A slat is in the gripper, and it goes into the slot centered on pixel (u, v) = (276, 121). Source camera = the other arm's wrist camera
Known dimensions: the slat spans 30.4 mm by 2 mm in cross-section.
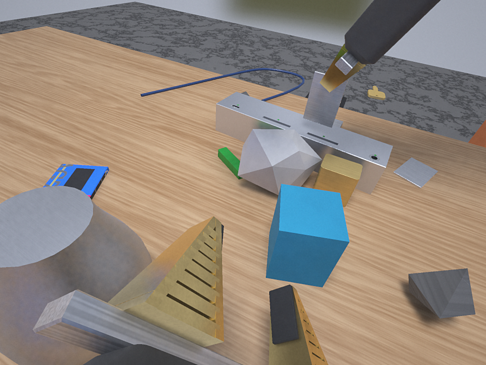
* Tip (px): [317, 122]
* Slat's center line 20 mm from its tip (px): [322, 103]
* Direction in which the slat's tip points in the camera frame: [-0.10, 0.76, 0.64]
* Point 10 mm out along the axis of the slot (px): [278, 113]
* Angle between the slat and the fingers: 28 degrees
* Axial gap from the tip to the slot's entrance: 9.9 mm
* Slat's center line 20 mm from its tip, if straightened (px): [322, 104]
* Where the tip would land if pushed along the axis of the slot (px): [314, 131]
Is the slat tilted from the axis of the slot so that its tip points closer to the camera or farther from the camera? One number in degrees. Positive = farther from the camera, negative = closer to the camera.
-2
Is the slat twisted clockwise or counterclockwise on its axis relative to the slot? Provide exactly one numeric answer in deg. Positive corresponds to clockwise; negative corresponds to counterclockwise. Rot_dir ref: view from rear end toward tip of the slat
0
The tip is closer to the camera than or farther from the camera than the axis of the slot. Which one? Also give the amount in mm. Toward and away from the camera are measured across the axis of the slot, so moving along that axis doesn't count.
2.9 mm closer
